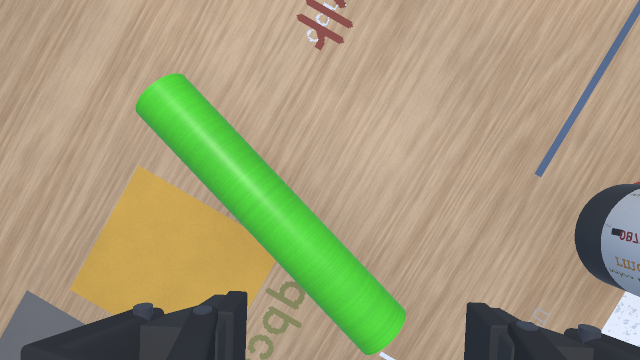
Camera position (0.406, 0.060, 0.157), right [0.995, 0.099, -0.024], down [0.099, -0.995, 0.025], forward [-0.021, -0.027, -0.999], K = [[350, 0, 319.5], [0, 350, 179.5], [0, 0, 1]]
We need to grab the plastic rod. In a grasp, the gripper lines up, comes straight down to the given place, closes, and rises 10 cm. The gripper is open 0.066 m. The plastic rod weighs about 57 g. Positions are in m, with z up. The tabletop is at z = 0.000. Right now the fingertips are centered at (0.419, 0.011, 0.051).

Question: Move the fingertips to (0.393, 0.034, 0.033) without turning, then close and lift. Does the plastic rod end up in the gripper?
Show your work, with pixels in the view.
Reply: Open fingertips: (193, 236) and (377, 244)
Their height above the table: 0.033 m
Way in: clear.
Between the pads: nothing. They close 0.008 m short of it.
Answer: No.

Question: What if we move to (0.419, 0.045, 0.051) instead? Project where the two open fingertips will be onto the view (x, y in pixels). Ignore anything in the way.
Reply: (256, 222) and (476, 232)

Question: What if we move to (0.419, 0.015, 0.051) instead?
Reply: (247, 320) and (465, 331)

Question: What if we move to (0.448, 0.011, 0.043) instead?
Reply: (339, 328) and (542, 338)

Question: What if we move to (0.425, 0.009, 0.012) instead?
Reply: (282, 296) and (441, 303)
